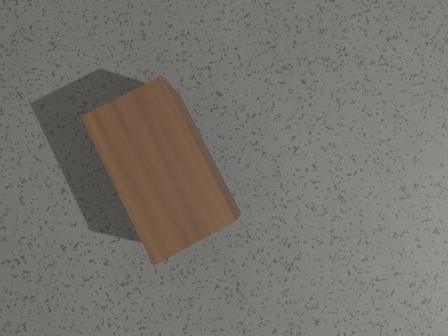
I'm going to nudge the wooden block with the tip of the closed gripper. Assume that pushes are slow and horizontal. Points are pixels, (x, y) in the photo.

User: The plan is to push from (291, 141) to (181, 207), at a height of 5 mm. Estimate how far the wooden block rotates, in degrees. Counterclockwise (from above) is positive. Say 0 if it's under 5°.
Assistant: -33
